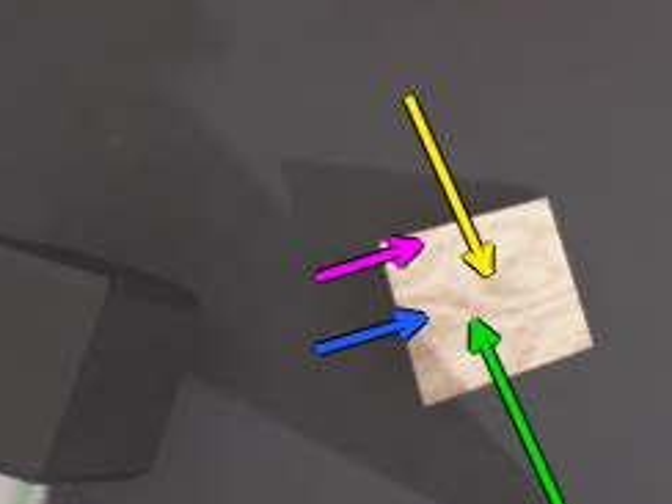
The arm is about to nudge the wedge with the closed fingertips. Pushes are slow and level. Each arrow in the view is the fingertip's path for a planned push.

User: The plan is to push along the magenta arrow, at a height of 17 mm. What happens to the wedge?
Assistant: It slides, and turns clockwise by about 25° (seen from above).
